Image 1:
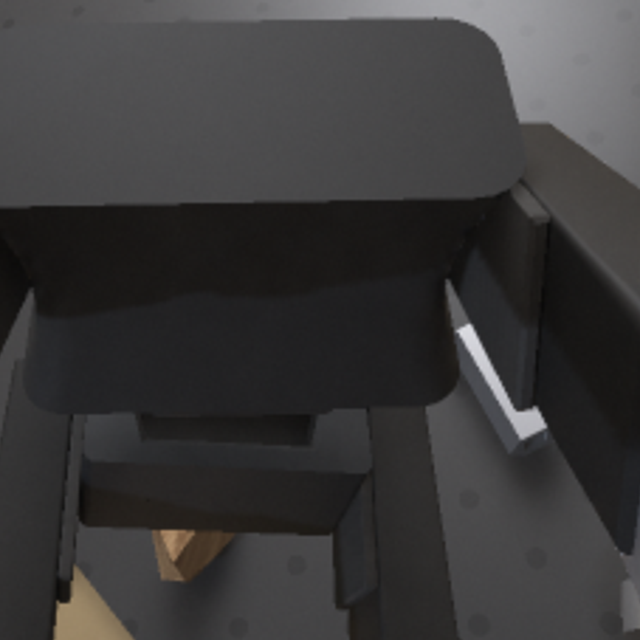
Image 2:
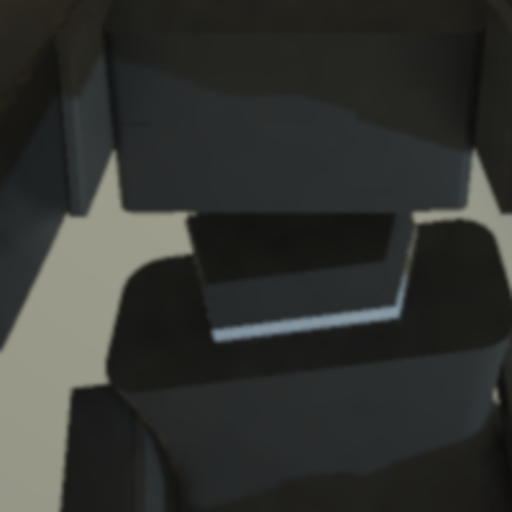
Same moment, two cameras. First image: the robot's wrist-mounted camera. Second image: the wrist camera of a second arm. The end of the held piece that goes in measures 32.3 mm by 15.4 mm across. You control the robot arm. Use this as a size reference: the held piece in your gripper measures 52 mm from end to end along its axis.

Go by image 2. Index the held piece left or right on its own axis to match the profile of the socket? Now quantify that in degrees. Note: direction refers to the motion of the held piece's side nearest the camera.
0°
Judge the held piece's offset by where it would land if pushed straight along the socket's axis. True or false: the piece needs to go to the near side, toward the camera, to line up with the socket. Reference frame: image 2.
False
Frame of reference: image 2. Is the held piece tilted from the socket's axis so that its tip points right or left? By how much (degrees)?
left, 9°
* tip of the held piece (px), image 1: [241, 367]
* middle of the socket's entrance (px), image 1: [229, 391]
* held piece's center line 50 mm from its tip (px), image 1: [237, 116]
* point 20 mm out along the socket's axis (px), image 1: [251, 319]
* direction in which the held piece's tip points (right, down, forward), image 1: [0.00, 0.63, 0.78]
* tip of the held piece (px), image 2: [295, 234]
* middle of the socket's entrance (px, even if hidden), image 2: [295, 152]
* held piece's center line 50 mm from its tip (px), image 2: [346, 482]
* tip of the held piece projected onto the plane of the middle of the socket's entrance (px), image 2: [295, 164]
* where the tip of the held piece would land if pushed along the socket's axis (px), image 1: [230, 406]
